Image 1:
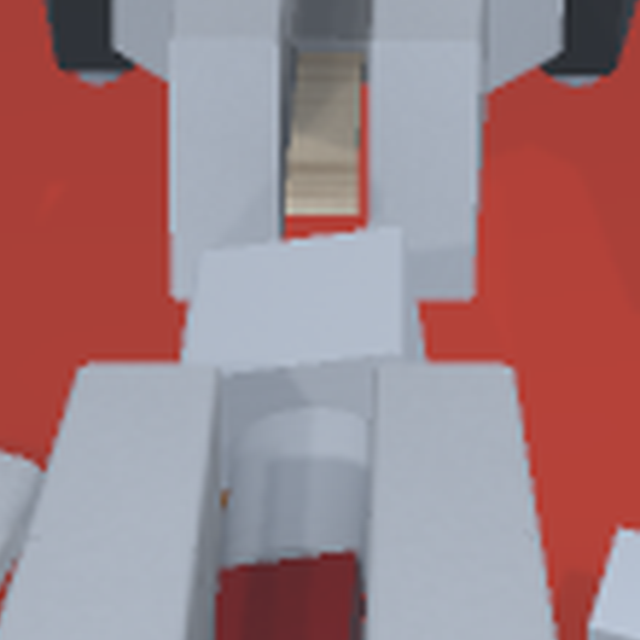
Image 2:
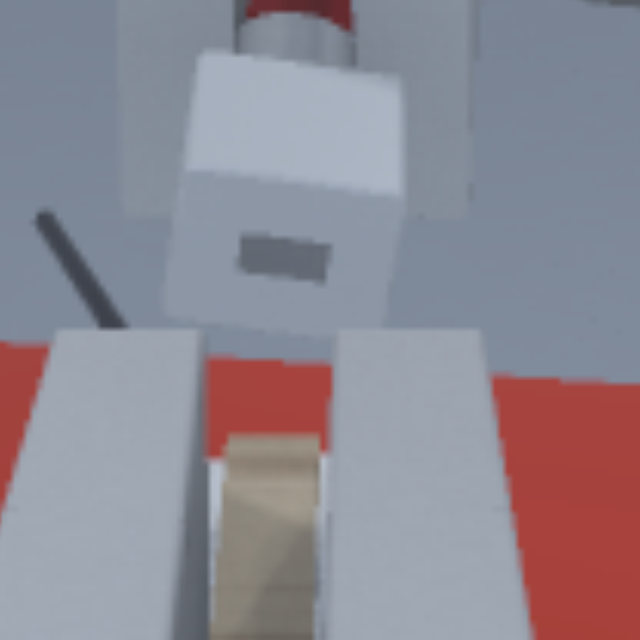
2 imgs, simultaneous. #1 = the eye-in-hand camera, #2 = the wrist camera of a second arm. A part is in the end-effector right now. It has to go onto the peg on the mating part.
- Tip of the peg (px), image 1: (321, 200)
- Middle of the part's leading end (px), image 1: (312, 309)
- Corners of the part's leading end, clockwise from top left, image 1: (193, 250), (404, 222), (427, 367), (221, 395)
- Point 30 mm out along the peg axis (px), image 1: (304, 438)
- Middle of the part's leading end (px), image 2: (283, 257)
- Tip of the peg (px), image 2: (273, 453)
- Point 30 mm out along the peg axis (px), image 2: (289, 183)
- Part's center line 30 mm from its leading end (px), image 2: (296, 38)
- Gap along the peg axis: 17.9 mm
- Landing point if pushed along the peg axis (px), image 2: (273, 427)
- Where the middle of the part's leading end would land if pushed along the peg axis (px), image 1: (321, 179)

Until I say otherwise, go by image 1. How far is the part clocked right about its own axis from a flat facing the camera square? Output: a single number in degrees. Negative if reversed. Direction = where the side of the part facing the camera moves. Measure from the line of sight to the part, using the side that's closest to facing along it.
-12

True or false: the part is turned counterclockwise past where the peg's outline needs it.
True

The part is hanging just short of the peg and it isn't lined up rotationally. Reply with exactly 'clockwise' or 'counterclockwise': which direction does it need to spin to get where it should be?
clockwise

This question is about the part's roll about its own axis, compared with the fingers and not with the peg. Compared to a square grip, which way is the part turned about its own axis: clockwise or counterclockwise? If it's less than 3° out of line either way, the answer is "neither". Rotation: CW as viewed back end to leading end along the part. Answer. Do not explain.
Counterclockwise

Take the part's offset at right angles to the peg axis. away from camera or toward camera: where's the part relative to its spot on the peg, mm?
toward camera, 1.9 mm

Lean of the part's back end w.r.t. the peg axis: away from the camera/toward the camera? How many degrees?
0°

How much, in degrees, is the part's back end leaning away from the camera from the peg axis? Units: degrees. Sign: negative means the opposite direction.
0
